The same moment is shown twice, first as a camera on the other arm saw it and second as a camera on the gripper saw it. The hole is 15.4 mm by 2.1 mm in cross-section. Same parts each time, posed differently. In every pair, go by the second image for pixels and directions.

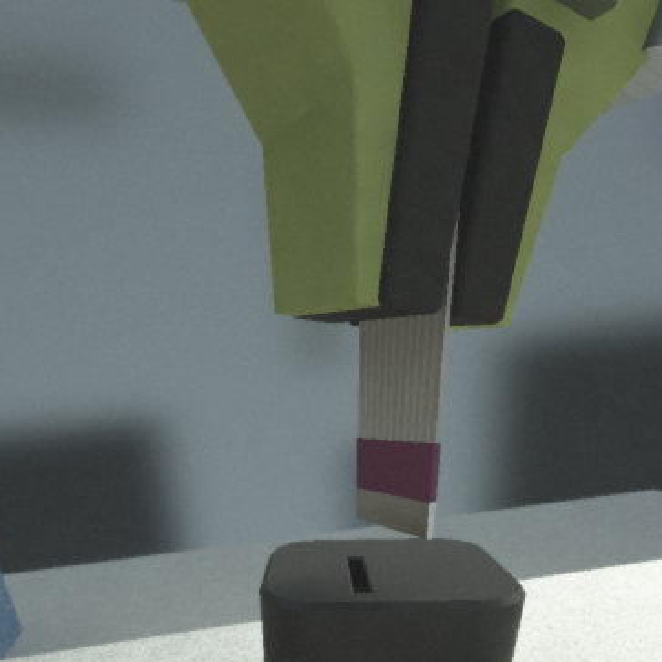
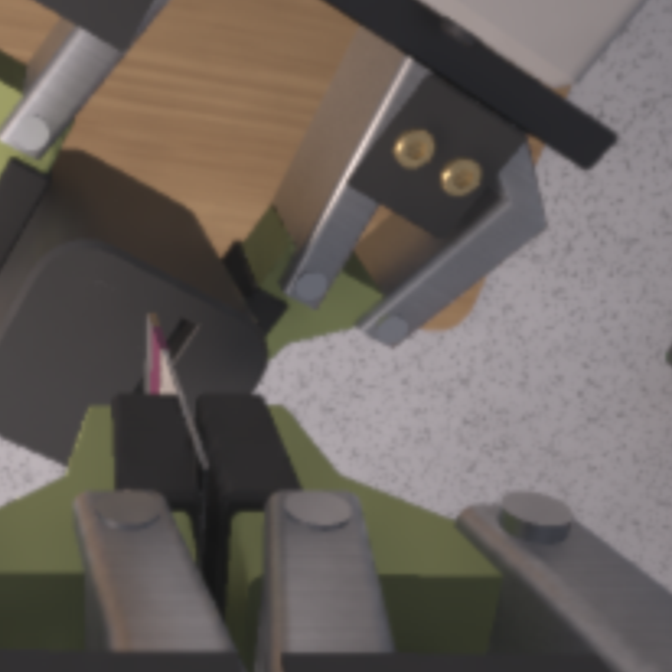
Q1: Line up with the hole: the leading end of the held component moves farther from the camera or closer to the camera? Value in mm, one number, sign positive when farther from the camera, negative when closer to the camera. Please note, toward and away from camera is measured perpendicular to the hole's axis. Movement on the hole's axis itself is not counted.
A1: 4.4
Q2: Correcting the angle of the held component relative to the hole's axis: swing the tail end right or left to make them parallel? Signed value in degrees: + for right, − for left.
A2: -1
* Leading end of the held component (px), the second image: [149, 366]

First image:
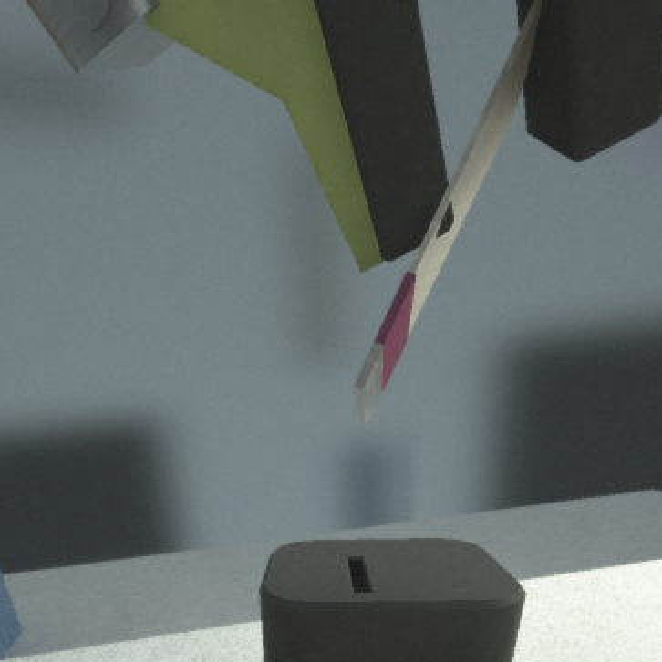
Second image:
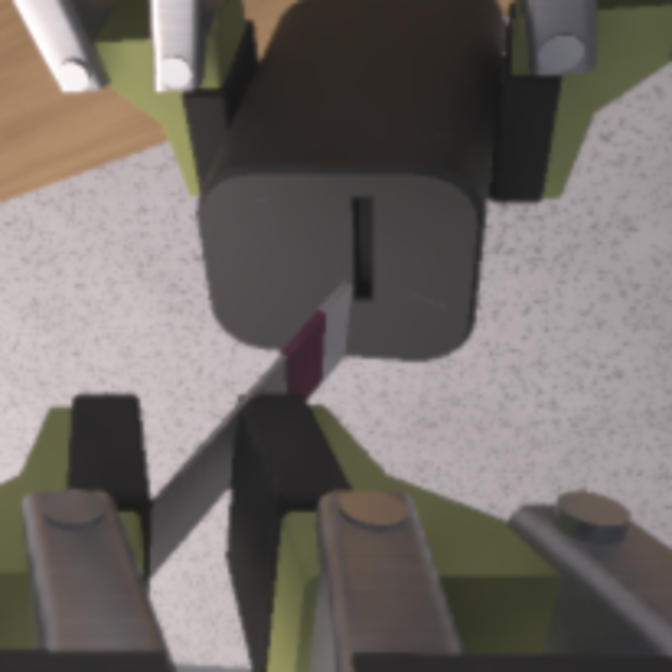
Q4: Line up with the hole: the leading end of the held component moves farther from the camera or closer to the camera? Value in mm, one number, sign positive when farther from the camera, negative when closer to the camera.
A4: 6.2
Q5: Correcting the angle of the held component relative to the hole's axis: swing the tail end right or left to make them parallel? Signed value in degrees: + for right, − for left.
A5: 24
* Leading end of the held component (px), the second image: [343, 321]

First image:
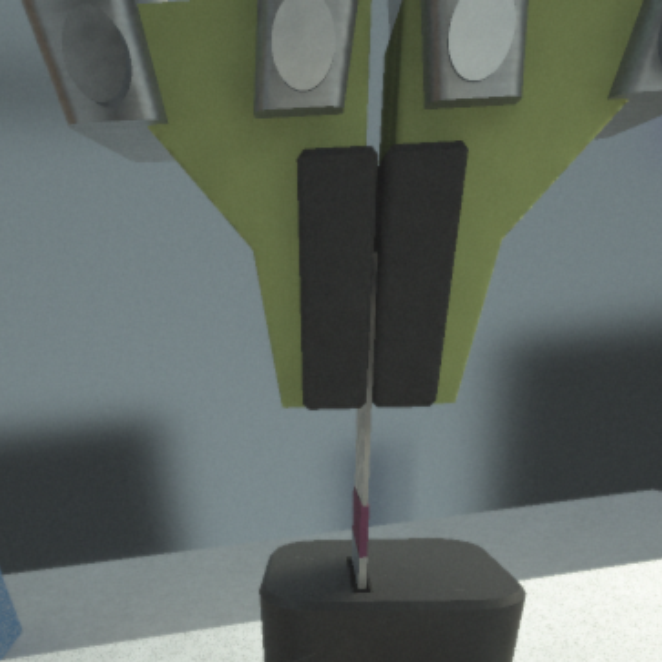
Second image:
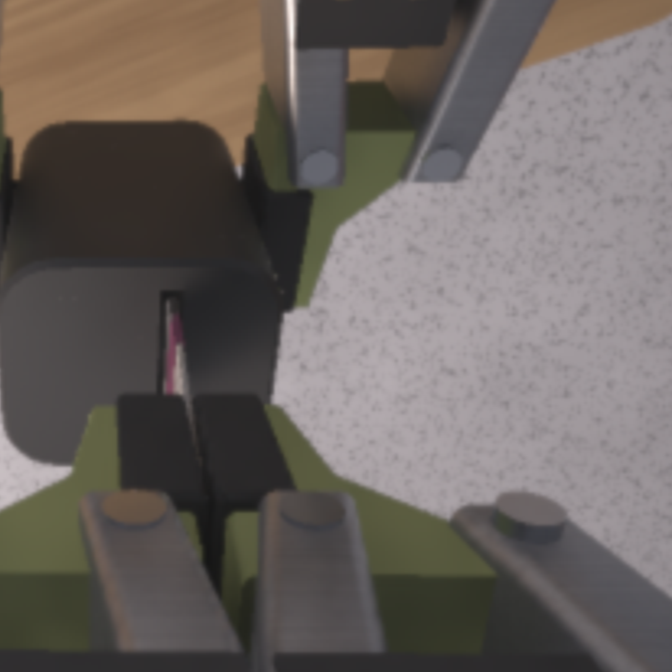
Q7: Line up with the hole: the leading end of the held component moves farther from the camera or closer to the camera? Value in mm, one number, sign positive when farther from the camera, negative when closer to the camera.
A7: 0.0
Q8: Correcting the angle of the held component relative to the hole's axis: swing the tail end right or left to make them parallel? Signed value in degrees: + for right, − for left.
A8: 0
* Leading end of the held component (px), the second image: [169, 350]
